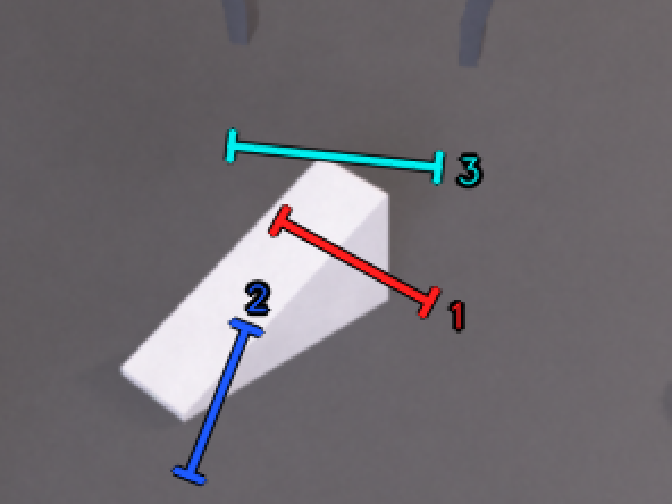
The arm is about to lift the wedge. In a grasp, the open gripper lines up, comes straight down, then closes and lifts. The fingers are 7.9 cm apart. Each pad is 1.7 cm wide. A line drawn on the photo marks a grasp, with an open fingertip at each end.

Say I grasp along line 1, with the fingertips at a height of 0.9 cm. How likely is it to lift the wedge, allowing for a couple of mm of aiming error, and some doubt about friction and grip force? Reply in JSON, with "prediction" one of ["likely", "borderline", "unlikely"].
{"prediction": "likely"}
